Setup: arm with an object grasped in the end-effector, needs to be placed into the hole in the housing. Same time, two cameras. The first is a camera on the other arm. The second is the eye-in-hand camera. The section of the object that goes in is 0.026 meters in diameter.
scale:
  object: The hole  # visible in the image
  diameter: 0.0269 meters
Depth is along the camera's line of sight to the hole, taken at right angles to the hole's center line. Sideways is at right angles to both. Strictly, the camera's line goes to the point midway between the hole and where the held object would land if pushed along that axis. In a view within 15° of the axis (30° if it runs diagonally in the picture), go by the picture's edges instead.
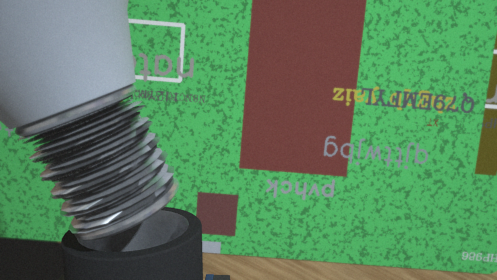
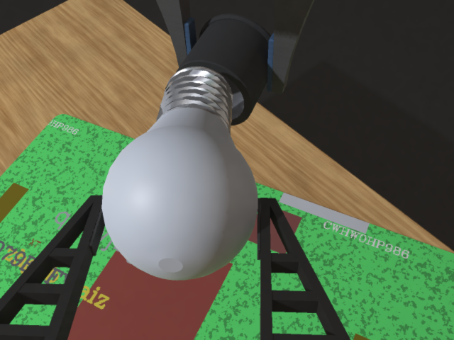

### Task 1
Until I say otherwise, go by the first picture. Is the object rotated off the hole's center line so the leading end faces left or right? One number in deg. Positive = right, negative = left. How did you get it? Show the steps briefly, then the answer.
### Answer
Leading end at [130, 208]
30 mm back along its center line: [67, 85]
If it were straight, that would be at [122, 76]
The difference has a component of 55.3 px left
At about 5.1 px/mm, that's 55.3 / 5.1 = 10.8 mm
Its rear end leans asin(10.8 / 30) = 21° that way, so its leading end points right
=> 21
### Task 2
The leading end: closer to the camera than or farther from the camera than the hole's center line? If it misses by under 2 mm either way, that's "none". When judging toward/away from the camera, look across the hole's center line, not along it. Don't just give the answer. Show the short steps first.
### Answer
The first picture: leading end at [130, 208], hole at [135, 227]
The second picture: leading end at [199, 94], hole at [212, 95]
Let g be the gap along the axis, d the offset away from the first picture's camera, and s the offset to the right in the first picture
s ≈ -1.0 mm
In the first picture it looks 4.6 mm out along the axis: 0.93 g + 0.36 d = 4.6
In the second picture it looks -4.5 mm across the axis (right is positive): 0.72 d - 0.69 s = -4.5
Solving: g = 7.7 mm, d = -7.2 mm
=> Closer
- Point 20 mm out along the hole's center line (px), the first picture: [131, 150]
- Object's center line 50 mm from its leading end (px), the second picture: [183, 190]
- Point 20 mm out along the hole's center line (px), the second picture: [191, 131]
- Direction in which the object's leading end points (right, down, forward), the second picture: [0.05, -0.69, 0.72]
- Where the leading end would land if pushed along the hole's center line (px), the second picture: [207, 81]
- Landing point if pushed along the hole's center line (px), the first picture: [131, 239]
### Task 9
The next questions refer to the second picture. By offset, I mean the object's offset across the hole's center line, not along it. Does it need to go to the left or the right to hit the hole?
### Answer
right
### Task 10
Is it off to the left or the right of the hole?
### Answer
left
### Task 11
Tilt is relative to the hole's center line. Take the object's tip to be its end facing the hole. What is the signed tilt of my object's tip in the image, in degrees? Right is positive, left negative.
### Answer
-13°
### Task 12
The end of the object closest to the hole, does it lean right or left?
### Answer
It leans left.
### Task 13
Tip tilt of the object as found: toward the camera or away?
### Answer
As found, the tip is tilted 17° away from the camera.
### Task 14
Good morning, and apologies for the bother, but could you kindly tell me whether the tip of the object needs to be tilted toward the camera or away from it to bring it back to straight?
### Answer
Toward
